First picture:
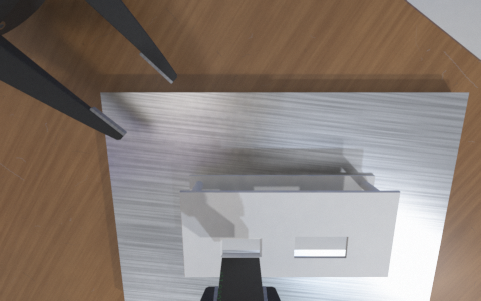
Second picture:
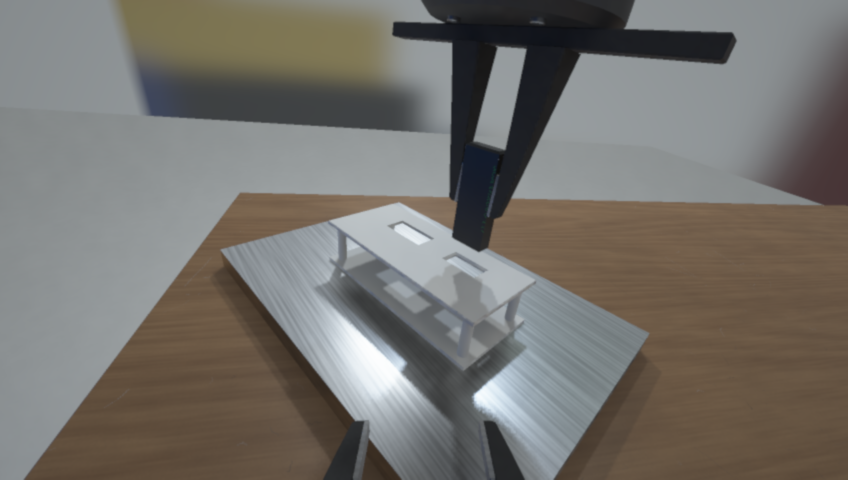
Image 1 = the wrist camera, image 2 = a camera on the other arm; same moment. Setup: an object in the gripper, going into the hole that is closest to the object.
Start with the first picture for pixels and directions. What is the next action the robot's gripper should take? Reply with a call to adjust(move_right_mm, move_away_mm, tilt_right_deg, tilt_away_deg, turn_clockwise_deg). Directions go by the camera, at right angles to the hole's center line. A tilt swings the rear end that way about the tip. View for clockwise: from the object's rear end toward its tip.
adjust(0.3, -0.3, 0, 0, 0)
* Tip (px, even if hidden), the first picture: [240, 262]
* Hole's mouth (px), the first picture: [241, 247]
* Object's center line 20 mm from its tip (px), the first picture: [240, 296]
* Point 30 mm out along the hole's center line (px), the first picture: [241, 293]
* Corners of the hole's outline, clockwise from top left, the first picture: [222, 239], [260, 239], [259, 255], [222, 255]
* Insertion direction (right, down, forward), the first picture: [0.00, -0.22, 0.97]
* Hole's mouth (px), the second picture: [464, 264]
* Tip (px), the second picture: [469, 244]
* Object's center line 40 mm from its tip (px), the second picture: [484, 160]
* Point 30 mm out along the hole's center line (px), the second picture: [475, 207]
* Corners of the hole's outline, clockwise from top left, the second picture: [444, 258], [456, 253], [485, 270], [474, 276]
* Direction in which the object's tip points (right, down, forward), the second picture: [-0.10, 0.87, 0.48]
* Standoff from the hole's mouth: 11 mm
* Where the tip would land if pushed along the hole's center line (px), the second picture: [465, 264]
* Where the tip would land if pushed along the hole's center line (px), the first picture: [240, 248]
